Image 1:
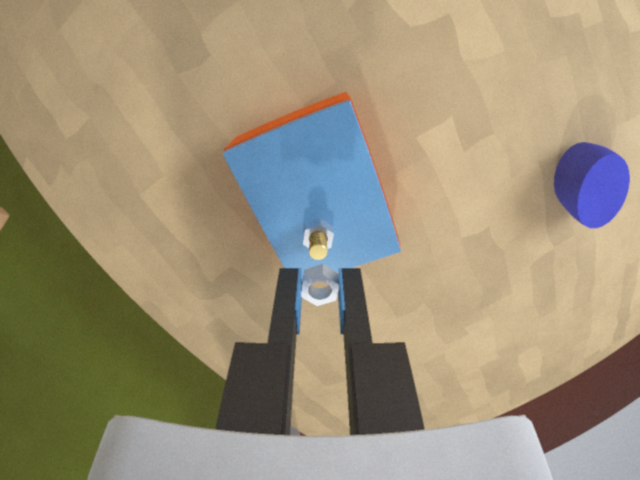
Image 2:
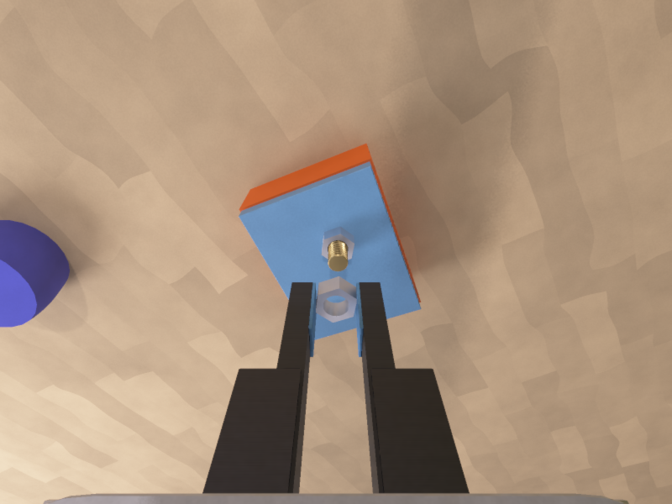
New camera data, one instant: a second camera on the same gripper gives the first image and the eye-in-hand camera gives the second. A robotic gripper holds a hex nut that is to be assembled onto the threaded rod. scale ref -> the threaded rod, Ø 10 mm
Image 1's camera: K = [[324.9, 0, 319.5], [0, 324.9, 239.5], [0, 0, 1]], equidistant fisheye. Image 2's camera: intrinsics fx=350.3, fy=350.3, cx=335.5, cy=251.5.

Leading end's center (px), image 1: (319, 279)
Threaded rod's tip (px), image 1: (318, 252)
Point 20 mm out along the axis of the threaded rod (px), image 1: (317, 275)
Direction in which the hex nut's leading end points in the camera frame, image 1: [0.00, -0.52, 0.85]
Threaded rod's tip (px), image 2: (337, 263)
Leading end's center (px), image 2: (336, 293)
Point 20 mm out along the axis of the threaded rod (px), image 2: (338, 288)
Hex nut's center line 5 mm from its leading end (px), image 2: (336, 300)
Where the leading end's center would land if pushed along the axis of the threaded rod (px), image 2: (336, 264)
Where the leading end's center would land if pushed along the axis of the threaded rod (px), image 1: (319, 252)

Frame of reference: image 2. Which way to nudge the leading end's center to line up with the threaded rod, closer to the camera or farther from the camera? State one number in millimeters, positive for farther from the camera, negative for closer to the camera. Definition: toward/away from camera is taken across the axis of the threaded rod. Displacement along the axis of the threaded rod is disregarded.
0

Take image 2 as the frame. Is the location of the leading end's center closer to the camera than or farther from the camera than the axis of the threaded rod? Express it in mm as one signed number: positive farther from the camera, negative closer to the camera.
0

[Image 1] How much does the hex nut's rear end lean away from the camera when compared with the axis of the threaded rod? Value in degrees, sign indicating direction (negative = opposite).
0
